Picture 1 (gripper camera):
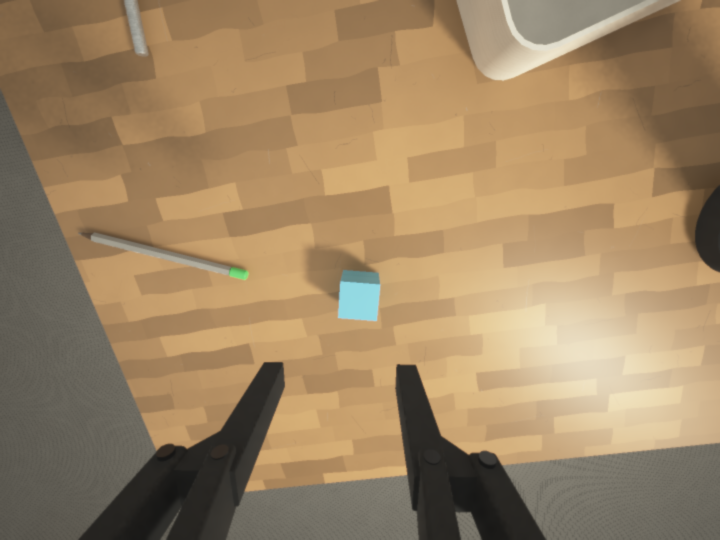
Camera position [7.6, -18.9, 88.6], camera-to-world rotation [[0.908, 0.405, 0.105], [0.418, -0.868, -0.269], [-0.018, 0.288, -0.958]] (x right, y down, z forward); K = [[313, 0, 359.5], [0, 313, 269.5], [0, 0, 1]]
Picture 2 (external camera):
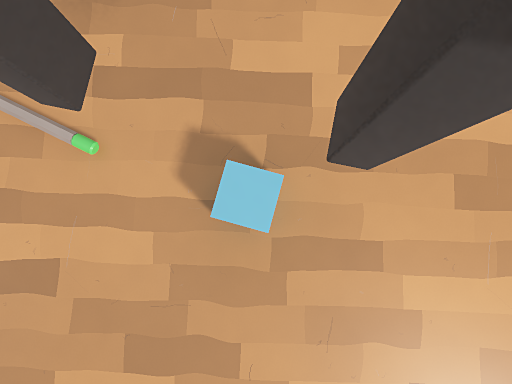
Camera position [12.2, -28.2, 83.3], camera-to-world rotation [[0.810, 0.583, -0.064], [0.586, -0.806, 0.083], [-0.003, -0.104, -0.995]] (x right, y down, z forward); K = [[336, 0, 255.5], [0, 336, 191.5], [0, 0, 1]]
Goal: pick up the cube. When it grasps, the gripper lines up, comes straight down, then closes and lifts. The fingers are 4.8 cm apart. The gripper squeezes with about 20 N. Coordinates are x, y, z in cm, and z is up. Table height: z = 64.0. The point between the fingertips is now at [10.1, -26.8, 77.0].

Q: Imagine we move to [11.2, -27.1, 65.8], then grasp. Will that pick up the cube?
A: Yes.

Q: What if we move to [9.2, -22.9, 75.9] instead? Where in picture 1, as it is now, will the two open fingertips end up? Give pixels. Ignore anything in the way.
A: [303, 280] and [415, 282]

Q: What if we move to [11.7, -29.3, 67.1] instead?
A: [325, 328] and [388, 329]
